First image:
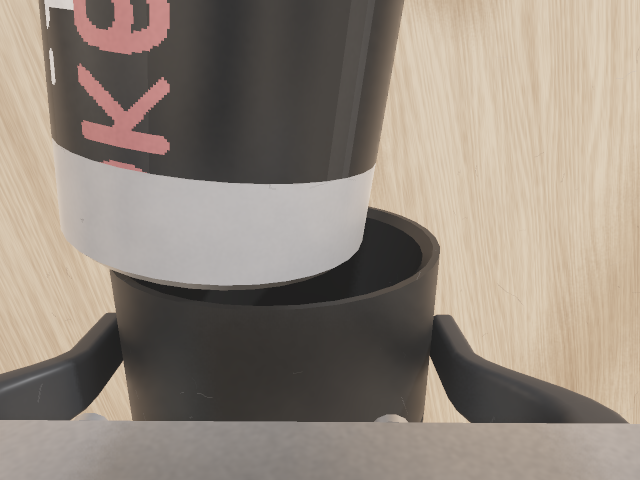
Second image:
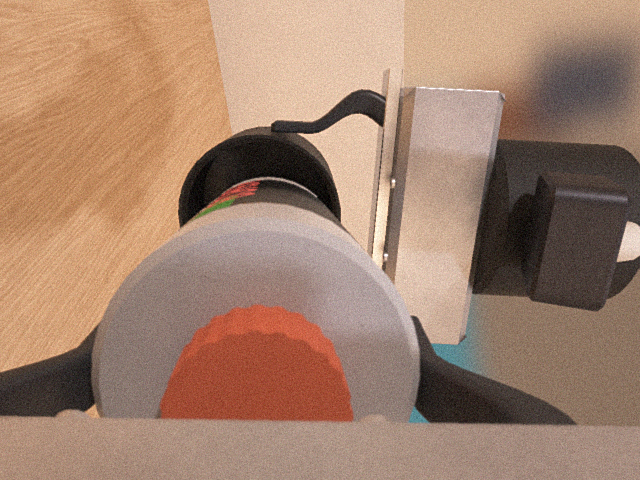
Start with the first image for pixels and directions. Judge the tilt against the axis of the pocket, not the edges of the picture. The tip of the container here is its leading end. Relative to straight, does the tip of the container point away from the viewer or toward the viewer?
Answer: away

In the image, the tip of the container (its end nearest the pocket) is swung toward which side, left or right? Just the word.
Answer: left

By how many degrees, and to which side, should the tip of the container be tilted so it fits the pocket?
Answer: 6° to the right

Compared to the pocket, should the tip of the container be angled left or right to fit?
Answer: Right.

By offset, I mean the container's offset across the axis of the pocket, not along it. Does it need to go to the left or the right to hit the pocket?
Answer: right

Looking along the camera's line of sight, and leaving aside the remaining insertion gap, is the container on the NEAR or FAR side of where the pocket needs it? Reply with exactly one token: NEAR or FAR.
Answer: NEAR

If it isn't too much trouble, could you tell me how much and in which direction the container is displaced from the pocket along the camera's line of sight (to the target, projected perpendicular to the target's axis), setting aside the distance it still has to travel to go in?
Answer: 2.7 mm toward the camera
